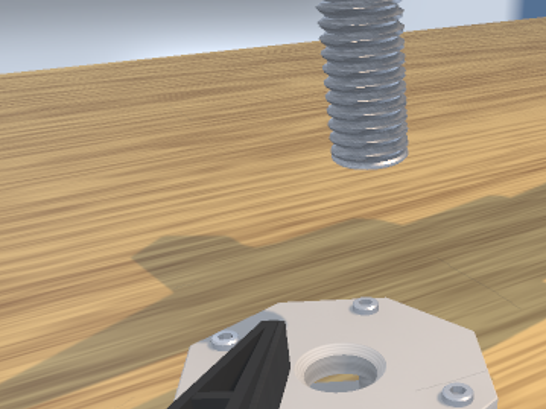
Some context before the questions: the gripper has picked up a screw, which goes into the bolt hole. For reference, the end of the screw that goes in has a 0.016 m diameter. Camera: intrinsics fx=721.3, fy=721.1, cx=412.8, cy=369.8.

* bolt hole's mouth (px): (340, 366)
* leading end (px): (370, 156)
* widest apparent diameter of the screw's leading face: 72 px
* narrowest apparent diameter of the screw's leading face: 25 px
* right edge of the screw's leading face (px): (406, 154)
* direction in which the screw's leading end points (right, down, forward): [0.03, 0.81, 0.59]
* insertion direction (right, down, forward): [0.00, 0.84, 0.55]
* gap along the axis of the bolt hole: 42.6 mm
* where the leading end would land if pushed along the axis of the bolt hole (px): (375, 339)
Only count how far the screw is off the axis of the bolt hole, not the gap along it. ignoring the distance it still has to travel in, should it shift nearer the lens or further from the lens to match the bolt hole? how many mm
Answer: nearer the lens, 10.7 mm
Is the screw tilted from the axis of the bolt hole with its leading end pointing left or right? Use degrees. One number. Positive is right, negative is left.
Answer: 2
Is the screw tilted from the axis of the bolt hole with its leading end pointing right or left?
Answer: right
